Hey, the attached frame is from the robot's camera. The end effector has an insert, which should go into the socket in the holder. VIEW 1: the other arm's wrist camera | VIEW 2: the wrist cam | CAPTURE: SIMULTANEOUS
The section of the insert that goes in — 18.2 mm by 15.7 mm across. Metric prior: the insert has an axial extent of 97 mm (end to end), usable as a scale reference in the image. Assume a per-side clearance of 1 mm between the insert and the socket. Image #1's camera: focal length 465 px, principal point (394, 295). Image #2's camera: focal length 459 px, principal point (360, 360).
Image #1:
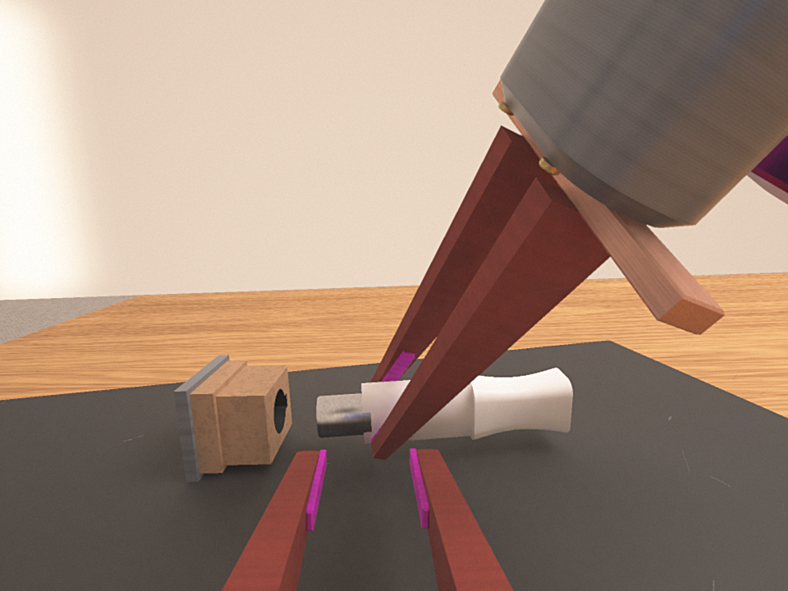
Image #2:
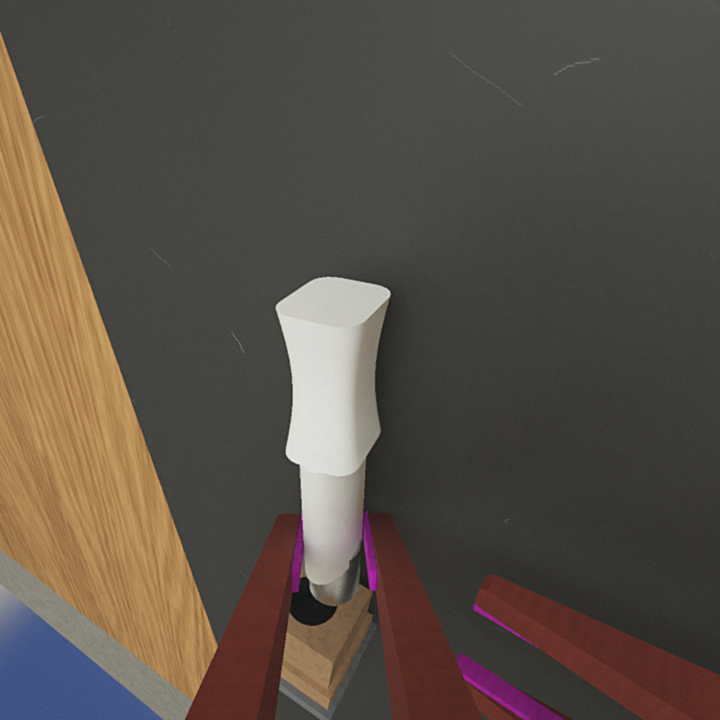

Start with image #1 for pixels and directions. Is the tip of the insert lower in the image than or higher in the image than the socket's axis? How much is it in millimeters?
2.6 mm lower
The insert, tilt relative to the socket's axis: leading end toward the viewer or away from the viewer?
Toward
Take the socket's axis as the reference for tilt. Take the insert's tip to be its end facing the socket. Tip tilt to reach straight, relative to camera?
6° away from the camera.
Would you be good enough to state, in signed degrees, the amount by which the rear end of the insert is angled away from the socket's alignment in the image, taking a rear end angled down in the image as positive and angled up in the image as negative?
-3°
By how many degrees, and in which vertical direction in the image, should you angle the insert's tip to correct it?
3° up
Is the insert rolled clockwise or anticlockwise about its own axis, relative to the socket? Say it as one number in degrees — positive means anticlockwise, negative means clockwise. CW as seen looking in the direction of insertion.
4
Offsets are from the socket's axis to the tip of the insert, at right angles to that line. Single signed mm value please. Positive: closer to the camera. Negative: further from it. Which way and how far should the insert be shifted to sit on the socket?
-6.4
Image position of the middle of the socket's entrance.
(280, 411)
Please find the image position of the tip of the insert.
(318, 416)
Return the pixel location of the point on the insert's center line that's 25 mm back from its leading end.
(382, 412)
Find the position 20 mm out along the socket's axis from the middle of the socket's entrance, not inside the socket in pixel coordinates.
(329, 409)
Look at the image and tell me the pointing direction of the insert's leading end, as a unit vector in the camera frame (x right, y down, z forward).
[-1.00, 0.05, -0.07]
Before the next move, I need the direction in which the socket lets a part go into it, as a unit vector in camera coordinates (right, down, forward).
[-1.00, 0.03, 0.03]
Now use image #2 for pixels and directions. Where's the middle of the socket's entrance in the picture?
(312, 599)
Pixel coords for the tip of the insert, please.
(334, 582)
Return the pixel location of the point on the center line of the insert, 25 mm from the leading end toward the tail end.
(334, 530)
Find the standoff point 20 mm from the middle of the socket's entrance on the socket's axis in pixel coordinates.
(317, 565)
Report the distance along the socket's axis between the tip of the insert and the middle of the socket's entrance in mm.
17.0 mm
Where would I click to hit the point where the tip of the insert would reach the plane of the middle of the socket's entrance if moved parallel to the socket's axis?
(329, 610)
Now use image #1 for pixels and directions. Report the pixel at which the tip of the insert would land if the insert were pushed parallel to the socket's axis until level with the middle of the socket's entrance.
(275, 417)
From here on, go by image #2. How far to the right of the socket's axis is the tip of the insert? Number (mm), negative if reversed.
6.2
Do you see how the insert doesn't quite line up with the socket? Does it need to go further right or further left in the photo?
It needs to go further left.
